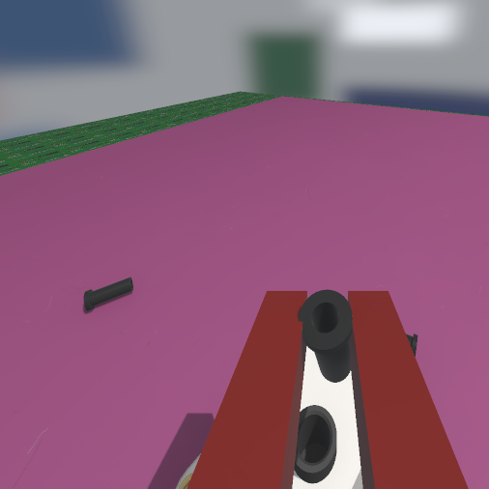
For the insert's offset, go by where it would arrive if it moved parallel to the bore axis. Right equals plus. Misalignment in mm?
6.3 mm
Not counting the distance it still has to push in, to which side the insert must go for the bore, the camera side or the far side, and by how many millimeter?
To the far side, 2.4 mm.
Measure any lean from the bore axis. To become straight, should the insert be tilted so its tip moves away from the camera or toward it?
It should be tilted so its tip moves toward the camera.
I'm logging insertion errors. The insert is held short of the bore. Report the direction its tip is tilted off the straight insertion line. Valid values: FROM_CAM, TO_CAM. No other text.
FROM_CAM
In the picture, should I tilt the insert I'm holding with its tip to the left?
Yes
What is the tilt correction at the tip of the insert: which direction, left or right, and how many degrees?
Left, 7.0°
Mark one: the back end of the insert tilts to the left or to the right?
left
